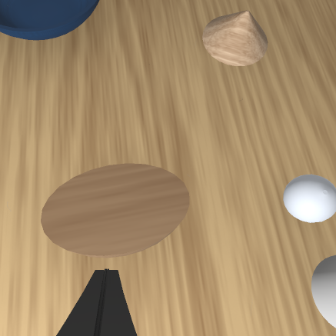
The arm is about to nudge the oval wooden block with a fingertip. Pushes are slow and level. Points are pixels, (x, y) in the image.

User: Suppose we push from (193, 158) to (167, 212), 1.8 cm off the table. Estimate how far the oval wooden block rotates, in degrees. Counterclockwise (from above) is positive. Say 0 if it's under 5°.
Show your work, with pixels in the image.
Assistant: In the image, it goes mostly down.
The center of mass is at (117, 211).
The push's line passes right of the center of mass.
Pushing down, right of the center of mass, turns it clockwise.
Answer: -33
